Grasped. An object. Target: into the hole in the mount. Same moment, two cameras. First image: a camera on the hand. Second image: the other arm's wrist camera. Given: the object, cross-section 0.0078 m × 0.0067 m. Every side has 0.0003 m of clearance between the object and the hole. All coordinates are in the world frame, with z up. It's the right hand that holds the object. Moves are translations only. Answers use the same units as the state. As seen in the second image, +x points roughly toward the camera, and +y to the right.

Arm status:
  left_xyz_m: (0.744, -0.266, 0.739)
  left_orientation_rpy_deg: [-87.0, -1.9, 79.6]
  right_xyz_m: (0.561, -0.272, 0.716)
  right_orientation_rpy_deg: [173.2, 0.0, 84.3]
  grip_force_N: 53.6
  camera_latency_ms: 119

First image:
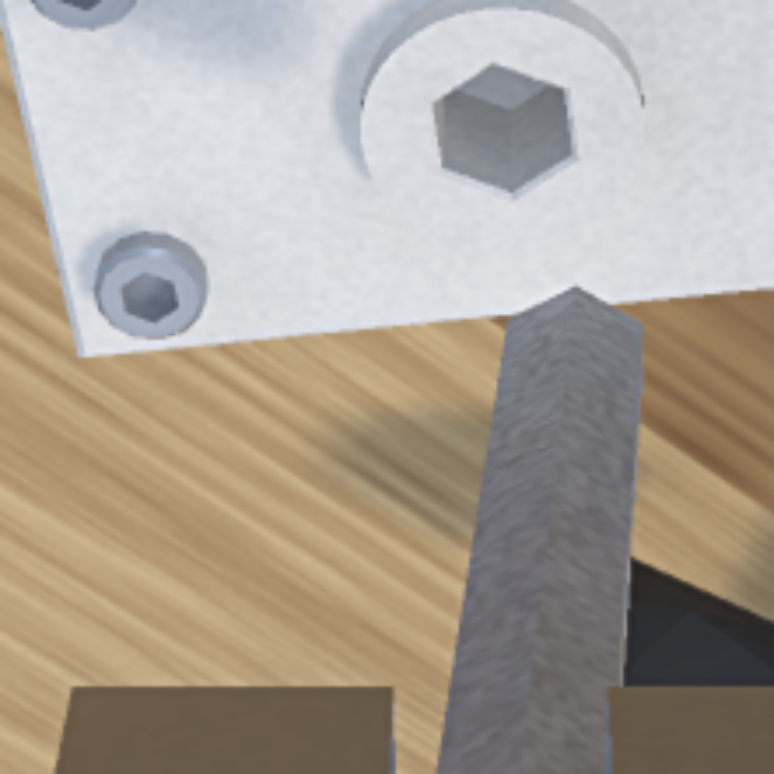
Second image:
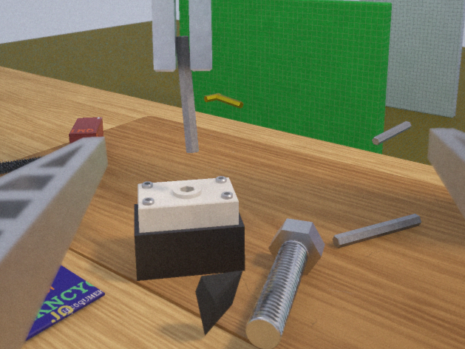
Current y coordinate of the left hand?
-0.266 m

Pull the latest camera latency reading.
119 ms
